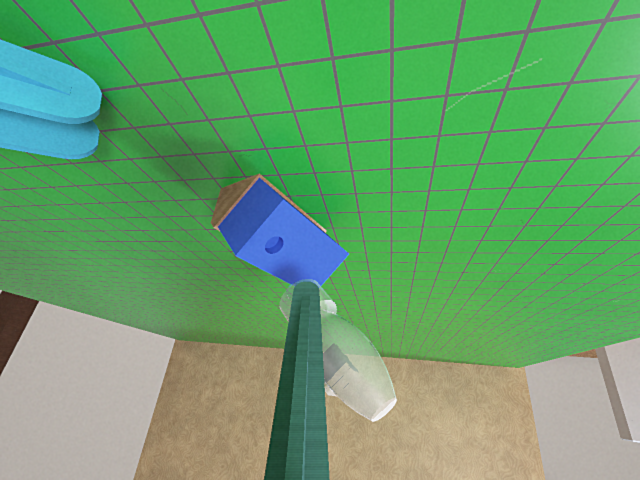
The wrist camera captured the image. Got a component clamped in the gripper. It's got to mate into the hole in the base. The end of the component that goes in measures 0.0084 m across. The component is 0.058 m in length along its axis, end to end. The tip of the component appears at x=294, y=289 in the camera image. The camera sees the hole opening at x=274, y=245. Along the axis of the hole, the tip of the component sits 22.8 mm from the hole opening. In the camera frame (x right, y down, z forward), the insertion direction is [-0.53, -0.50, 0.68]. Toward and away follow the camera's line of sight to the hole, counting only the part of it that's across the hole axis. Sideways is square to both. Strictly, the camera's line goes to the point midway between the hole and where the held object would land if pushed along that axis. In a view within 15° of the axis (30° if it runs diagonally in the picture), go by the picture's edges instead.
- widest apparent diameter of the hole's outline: 21 px
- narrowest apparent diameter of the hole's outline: 15 px
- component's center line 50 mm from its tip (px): x=367, y=387
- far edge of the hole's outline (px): x=278, y=251
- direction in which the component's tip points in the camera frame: [-0.52, -0.51, 0.68]
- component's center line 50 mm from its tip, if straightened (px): x=368, y=386
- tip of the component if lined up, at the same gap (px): x=297, y=273
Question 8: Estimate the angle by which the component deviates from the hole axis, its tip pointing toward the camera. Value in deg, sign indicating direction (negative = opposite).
0
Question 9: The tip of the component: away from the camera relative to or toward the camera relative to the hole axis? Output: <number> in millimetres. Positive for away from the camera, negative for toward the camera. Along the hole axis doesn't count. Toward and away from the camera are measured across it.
6.9
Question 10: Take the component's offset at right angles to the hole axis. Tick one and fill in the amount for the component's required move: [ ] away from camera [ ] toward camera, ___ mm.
Toward camera, 6.9 mm
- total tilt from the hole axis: 1°
